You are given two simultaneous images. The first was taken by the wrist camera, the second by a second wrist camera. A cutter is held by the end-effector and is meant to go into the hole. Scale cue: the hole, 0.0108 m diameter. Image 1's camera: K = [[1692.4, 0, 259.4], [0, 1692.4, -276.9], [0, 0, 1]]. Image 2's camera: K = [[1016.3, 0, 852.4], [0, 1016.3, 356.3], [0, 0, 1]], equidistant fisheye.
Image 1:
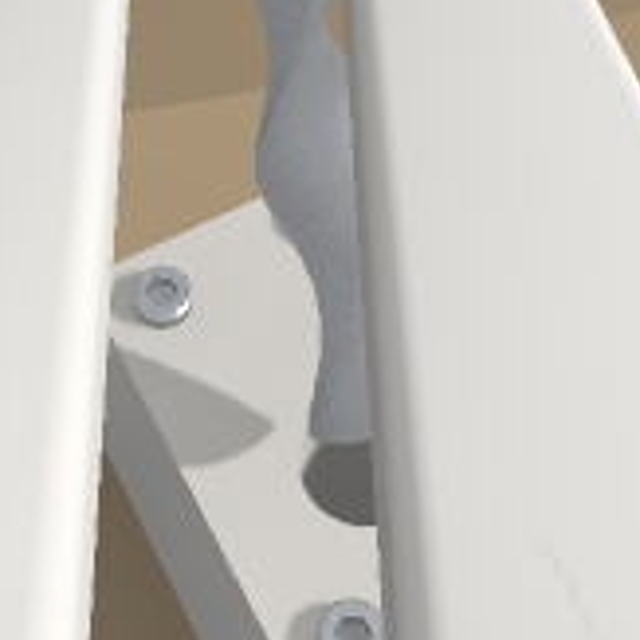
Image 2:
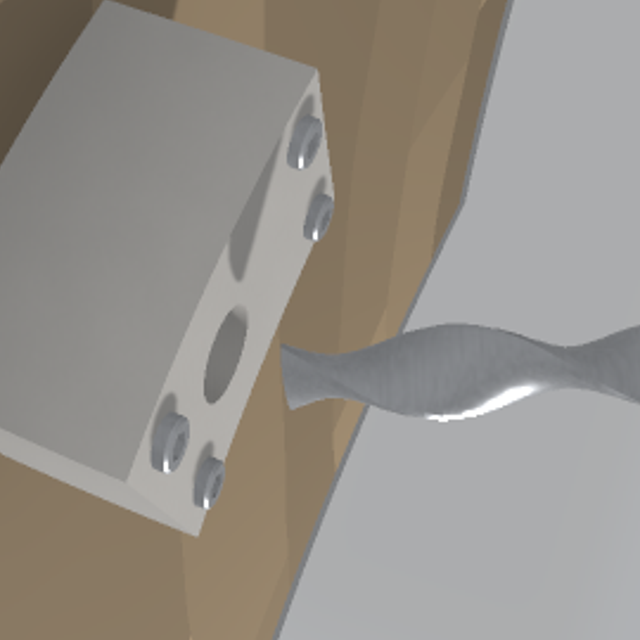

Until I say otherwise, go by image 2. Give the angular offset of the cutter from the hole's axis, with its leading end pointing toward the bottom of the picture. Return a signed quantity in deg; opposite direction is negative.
21

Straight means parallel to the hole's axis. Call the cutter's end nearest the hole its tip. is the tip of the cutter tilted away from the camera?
no

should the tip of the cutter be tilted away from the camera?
yes

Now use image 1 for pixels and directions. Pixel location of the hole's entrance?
(363, 462)

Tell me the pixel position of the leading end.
(367, 419)

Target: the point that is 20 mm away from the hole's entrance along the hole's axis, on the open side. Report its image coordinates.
(375, 330)

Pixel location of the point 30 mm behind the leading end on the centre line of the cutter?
(307, 102)

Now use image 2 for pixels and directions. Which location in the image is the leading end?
(287, 377)

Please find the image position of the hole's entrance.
(226, 353)

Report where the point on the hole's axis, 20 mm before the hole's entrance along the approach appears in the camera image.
(401, 417)

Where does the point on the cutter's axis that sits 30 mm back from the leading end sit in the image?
(571, 367)

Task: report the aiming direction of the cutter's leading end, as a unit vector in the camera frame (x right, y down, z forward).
[-0.91, 0.03, -0.41]

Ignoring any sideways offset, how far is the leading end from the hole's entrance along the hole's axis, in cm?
0.72 cm

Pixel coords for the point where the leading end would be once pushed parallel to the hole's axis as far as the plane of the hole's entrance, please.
(225, 354)

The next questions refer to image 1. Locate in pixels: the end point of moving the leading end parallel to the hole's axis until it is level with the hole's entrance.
(363, 463)
